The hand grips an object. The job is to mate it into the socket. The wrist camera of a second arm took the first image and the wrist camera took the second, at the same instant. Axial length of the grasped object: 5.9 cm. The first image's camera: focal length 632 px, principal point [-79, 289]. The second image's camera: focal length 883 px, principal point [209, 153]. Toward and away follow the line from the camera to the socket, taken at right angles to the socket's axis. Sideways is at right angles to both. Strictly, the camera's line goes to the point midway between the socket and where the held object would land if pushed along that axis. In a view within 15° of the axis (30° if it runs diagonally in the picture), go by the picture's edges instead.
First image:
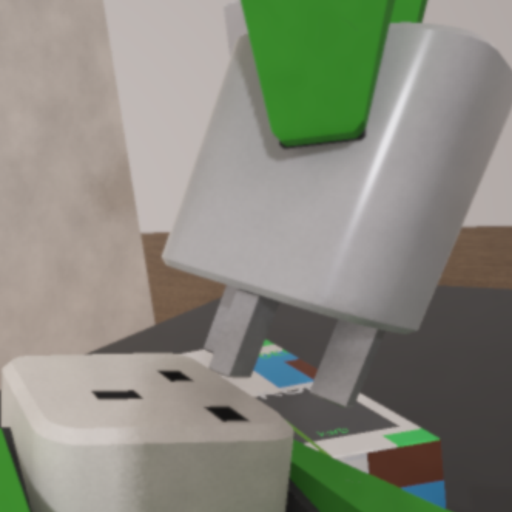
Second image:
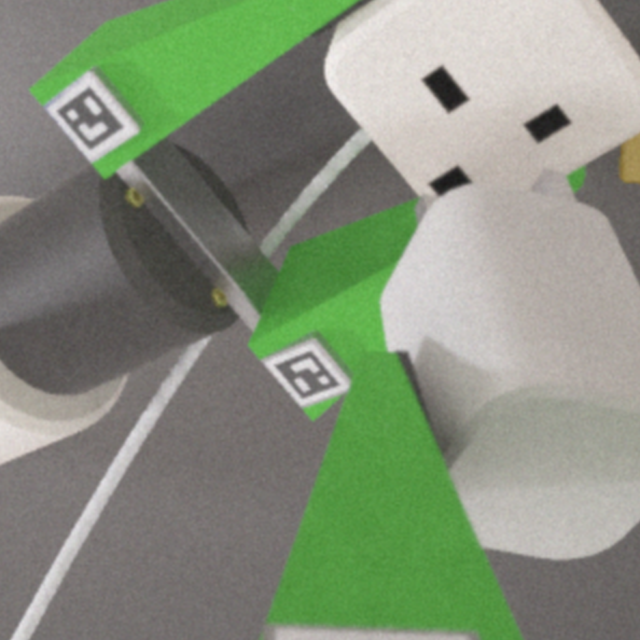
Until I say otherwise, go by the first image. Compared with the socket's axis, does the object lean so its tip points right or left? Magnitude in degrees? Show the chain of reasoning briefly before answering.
Tip at [248, 375]
30 mm back along its center line: [307, 222]
If it were straight, that would be at [264, 216]
The difference has a component of 45.8 px right
At about 6.34 px/mm, that's 45.8 / 6.34 = 7.2 mm
Its back end leans asin(7.2 / 30) = 14° that way, so its tip points left
=> 14° left
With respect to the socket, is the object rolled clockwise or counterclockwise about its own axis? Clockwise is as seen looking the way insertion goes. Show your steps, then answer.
Across its tip, its midline runs from [183, 348] to [327, 409]
Matched to the socket, that would run from [212, 353] to [295, 403]
So it's rolled about 32° counterclockwise
=> counterclockwise
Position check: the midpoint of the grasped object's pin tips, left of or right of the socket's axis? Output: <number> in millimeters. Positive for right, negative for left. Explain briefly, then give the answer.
Tip at [248, 375], socket at [152, 394]
Gap along the axis ≈ 6.7 mm
Pushed straight in, it lands at [245, 409]
Its miss has a component of 93.8 px right
Scale that way ≈ 5.54 px/mm
Offset = 93.8 / 5.54 = 16.9 mm
=> 16.9
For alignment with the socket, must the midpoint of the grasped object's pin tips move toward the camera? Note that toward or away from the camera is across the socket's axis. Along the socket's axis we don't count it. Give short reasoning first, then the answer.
The first image: tip at [248, 375], socket at [152, 394]
The second image: tip at [473, 211], socket at [468, 118]
Let g be the gap along the axis, d the offset away from the first image's camera, and s the offset to the right in the first image
s ≈ 16.9 mm
In the first image it looks 5.5 mm out along the axis: 0.94 g + 0.33 d - 0.02 s = 5.5
In the second image it looks -0.8 mm across the axis (right is positive): 1.0 d + 0.05 s = -0.8
Solving: g = 6.8 mm, d = -1.6 mm
=> no
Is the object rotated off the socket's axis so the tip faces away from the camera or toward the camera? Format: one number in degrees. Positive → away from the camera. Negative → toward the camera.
-7
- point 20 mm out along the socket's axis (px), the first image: [159, 298]
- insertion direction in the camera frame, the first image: [0.01, 0.98, 0.19]
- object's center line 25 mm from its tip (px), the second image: [501, 306]
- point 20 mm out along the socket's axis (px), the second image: [472, 162]
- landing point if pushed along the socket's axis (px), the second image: [472, 196]
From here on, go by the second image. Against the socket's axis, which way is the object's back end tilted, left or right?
right
